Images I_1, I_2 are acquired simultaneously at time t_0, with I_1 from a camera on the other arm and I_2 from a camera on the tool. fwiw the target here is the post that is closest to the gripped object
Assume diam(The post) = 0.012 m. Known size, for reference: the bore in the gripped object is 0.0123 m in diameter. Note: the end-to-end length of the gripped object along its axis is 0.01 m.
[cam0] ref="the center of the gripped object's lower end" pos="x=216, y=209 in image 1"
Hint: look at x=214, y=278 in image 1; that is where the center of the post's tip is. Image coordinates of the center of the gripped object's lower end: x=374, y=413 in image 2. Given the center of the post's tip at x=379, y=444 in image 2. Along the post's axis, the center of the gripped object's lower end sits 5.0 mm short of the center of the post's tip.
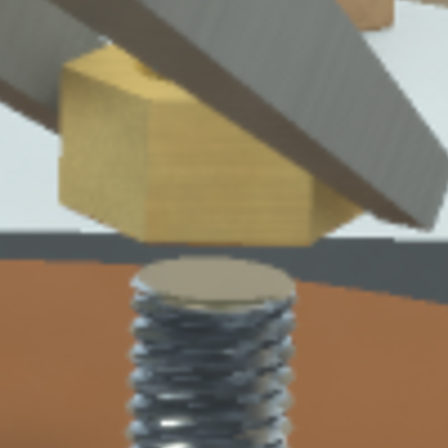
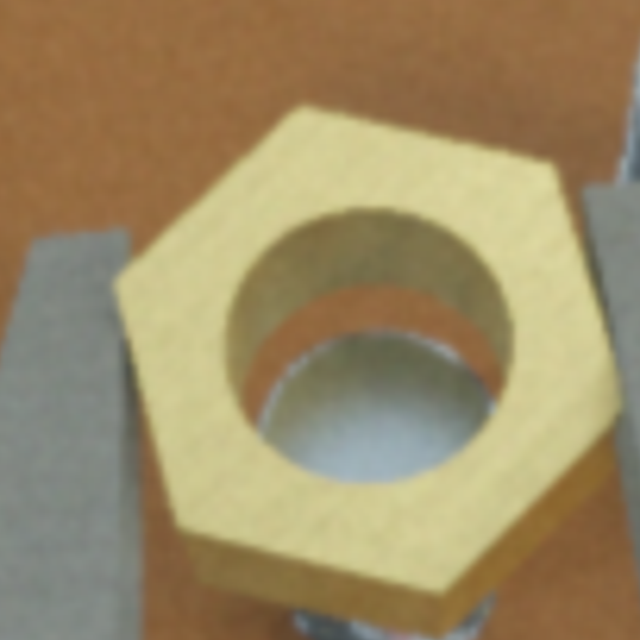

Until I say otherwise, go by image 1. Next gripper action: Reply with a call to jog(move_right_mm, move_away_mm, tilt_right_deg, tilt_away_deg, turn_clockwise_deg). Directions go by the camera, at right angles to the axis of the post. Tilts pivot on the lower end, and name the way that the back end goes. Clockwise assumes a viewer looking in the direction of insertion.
jog(0.1, 0.0, 0, 0, 0)
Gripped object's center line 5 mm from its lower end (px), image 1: x=218, y=140
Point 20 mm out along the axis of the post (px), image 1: x=225, y=1
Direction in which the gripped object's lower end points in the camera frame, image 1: [-0.02, 0.98, 0.21]
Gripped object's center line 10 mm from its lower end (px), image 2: x=368, y=344
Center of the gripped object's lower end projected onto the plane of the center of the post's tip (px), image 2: x=377, y=444
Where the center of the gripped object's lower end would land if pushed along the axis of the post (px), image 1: x=213, y=278
